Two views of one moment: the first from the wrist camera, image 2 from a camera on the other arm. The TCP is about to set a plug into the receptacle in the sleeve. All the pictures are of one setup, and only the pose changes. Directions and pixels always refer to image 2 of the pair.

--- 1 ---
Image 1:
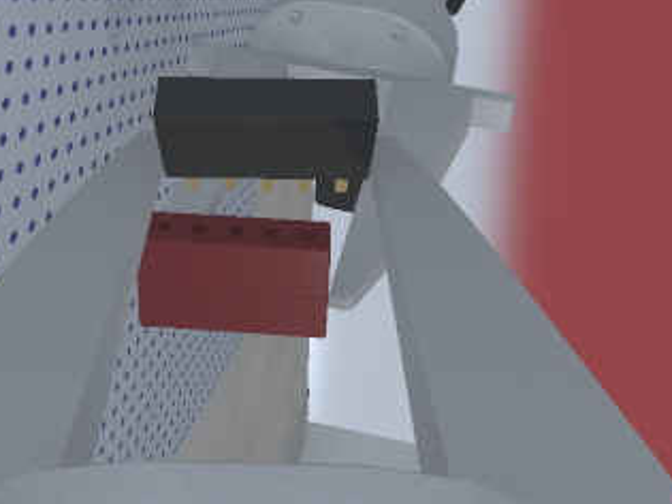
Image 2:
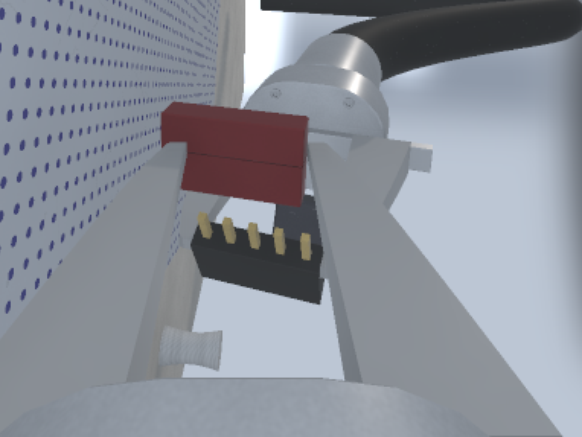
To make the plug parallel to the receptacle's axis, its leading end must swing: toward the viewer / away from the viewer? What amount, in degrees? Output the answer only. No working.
28° away
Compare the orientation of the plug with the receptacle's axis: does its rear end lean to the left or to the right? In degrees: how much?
7° right

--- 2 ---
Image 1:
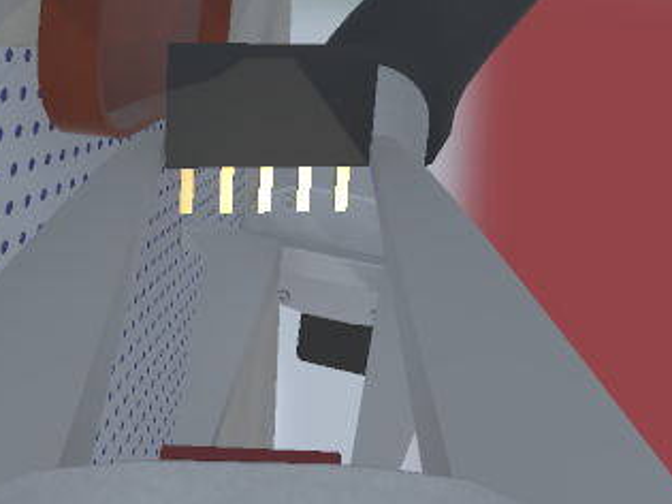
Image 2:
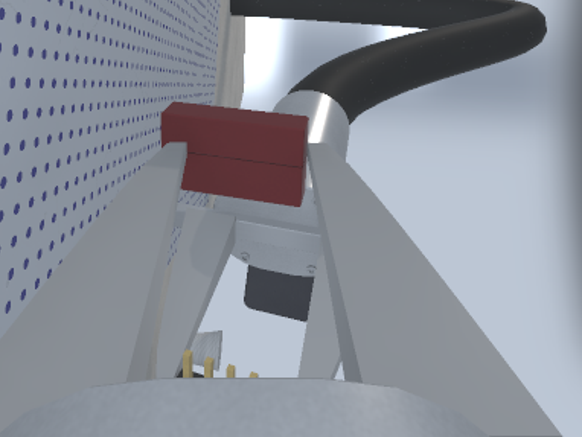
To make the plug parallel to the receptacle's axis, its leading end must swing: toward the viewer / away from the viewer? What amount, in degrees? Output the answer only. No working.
1° toward
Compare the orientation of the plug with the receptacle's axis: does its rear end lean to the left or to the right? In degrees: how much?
0°
